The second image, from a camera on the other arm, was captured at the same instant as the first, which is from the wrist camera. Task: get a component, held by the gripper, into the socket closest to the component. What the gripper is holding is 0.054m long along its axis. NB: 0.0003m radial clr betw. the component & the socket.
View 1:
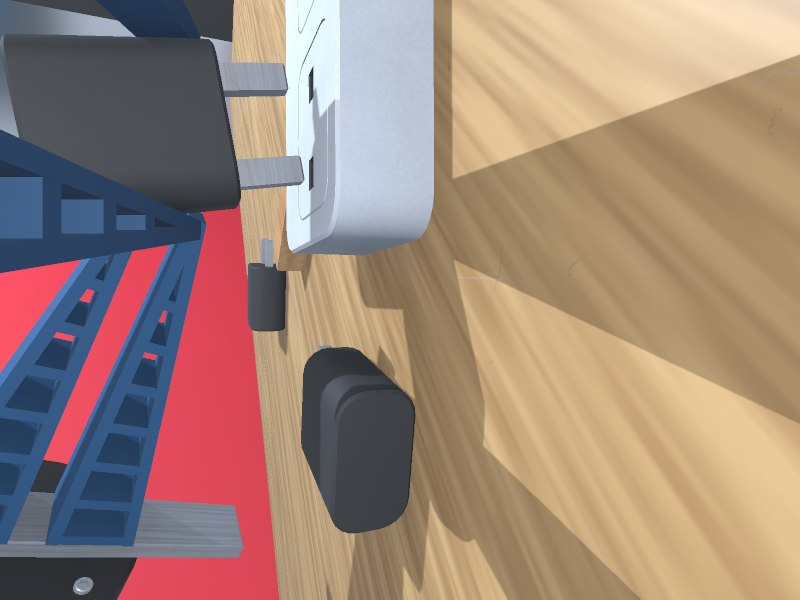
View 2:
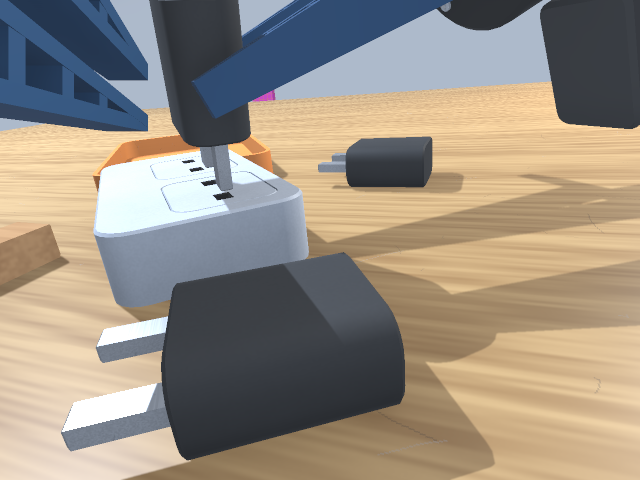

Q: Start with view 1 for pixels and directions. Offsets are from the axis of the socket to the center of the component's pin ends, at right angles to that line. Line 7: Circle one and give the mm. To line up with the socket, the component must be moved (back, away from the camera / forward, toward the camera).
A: Back, away from the camera, 1.0 mm

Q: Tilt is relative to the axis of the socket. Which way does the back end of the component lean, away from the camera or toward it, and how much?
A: Toward the camera, 4 degrees.

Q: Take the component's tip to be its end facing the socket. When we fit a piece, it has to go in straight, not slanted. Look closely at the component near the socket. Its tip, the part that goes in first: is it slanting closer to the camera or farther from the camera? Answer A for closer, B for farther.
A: B

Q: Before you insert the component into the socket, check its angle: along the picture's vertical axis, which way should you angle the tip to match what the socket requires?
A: Down
